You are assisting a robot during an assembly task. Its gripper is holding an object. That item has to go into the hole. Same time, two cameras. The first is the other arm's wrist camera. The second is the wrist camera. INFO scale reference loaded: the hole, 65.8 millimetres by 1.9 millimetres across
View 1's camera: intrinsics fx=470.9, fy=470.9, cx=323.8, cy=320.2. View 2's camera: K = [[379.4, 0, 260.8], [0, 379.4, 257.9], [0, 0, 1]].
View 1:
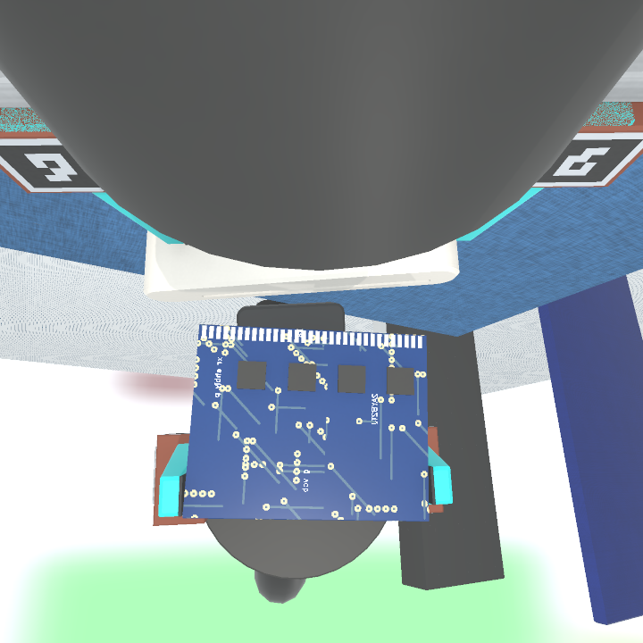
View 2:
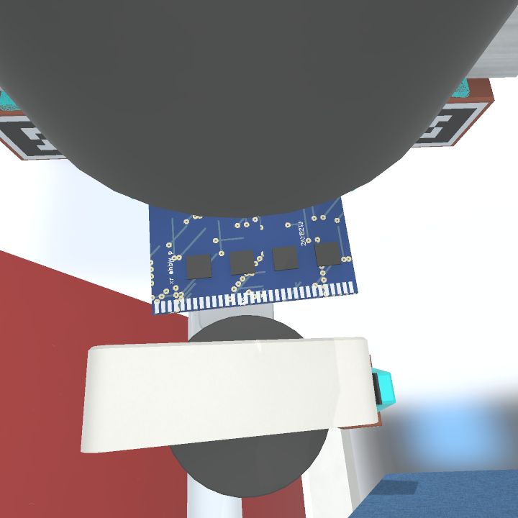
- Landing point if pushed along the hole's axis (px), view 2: (258, 339)
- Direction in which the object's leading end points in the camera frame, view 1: [0.03, -0.98, 0.21]
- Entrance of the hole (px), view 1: (312, 288)
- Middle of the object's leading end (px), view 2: (256, 304)
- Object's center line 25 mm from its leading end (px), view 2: (248, 230)
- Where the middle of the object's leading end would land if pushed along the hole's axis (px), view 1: (314, 293)

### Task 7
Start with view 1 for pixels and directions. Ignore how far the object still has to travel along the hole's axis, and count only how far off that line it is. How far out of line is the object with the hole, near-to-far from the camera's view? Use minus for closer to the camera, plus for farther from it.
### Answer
+4.6 mm
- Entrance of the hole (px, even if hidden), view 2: (255, 341)
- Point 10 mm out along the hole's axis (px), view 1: (312, 323)

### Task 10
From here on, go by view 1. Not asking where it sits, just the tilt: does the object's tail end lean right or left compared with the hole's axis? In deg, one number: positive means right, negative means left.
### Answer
-3

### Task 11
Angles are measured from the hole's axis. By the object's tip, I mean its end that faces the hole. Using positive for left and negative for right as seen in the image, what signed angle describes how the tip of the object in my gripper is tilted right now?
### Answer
-3°
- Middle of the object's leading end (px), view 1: (315, 330)
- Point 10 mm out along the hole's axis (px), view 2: (253, 310)

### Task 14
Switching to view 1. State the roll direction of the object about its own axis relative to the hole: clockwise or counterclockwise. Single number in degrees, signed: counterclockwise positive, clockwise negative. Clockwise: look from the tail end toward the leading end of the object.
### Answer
-14
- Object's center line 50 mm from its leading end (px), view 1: (308, 513)

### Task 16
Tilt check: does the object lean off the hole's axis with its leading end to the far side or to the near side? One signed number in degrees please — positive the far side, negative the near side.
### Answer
-1

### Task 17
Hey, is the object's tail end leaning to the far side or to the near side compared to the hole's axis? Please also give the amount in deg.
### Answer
Far side, 1 degree
